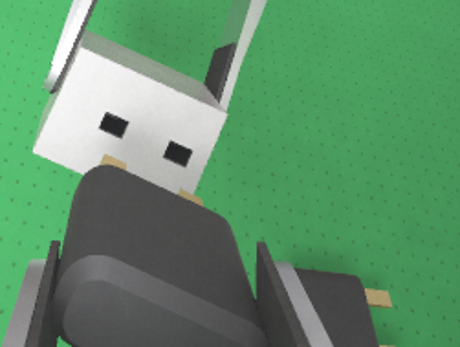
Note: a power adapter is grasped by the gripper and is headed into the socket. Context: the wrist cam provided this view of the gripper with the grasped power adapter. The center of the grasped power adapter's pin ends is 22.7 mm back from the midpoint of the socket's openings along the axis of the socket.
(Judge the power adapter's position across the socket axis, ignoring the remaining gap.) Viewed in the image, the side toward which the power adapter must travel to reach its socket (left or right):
Right
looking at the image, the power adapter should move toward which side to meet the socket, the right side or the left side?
the right side
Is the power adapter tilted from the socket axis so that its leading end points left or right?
right
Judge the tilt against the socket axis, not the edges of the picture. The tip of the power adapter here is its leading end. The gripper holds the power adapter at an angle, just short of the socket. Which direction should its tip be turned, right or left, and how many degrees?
Left, 5 degrees
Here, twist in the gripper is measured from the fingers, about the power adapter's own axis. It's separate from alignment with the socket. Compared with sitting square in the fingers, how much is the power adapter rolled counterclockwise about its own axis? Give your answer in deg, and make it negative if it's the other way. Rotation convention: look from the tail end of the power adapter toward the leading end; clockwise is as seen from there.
-24
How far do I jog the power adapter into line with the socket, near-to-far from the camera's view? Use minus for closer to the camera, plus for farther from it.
-2.0 mm
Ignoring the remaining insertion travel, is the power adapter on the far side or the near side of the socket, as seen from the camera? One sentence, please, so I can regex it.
It is on the far side.
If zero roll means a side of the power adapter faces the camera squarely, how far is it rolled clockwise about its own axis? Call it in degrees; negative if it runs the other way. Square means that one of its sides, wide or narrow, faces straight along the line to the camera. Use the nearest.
+29
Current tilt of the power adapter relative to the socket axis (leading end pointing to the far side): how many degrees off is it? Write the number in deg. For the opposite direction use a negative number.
-1
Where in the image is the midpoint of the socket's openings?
[146, 139]
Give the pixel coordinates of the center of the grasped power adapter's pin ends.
[149, 181]
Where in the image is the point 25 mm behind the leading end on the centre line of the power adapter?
[154, 240]
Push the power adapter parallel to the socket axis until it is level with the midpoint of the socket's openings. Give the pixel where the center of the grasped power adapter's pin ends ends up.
[141, 148]
